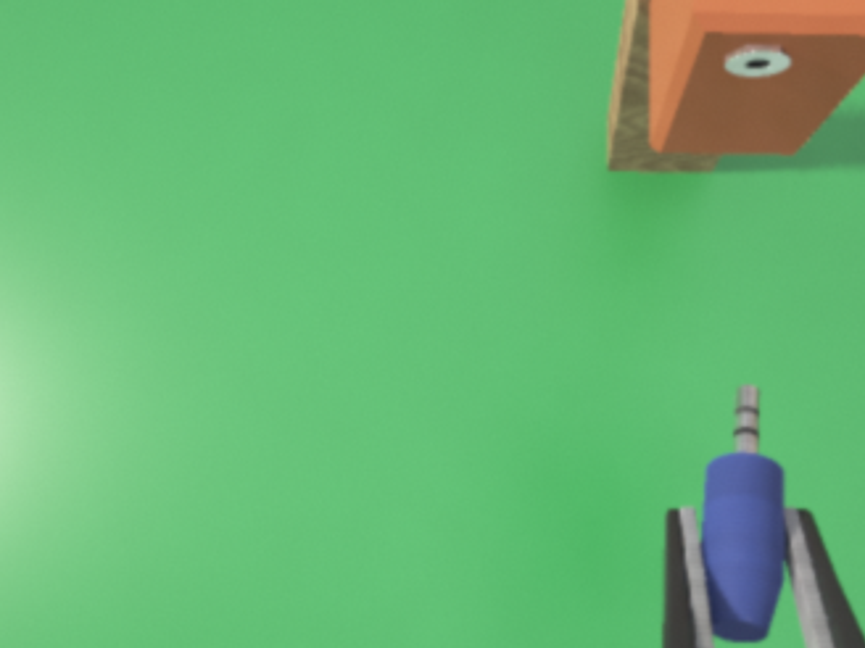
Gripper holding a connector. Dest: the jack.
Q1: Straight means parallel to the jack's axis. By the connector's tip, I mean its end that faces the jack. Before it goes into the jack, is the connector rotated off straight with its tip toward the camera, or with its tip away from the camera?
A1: It's rotated with its tip away from the camera.
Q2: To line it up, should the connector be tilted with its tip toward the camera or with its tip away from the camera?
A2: Tilt it 34.6° with its tip toward the camera.
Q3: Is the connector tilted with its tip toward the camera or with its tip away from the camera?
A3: It's tilted 34.6° with its tip away from the camera.
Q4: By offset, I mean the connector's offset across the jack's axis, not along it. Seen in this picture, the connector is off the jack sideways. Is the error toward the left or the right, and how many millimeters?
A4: Toward the left, 1.6 mm
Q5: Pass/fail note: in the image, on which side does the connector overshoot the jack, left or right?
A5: Left
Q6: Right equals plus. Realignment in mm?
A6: 1.6 mm
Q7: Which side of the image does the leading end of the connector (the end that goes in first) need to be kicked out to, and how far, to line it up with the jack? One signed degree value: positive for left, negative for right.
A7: 1.6°
